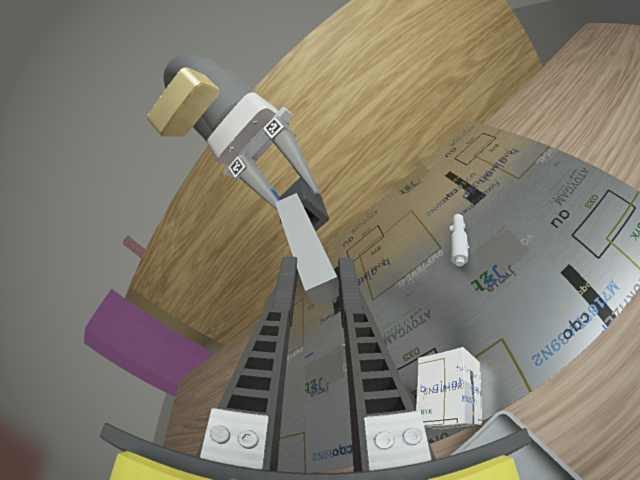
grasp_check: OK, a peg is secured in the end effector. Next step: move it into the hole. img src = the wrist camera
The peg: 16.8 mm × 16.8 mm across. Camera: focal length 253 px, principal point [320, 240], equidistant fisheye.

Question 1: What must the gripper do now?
Tilt the peg's back end 9° to the left and 6° toward the viewer, pivoting on its tip. Twist it 25° anticlockwise, as seen from its back end. Shift the peg 9.7 mm to the right and 15.7 mm away from the viewer. Then push it straight in.

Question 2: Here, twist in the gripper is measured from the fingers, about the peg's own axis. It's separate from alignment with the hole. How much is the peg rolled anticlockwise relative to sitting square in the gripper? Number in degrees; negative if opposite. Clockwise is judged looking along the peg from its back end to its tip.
18
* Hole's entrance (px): [304, 220]
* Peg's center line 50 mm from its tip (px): [308, 251]
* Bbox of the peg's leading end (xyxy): [275, 193, 303, 219]
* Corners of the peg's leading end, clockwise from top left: [275, 202], [296, 193], [303, 210], [283, 219]
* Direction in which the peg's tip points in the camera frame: [-0.31, -0.63, 0.71]
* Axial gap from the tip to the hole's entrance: 2.4 mm
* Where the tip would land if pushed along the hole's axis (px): [289, 205]
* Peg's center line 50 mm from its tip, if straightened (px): [294, 248]
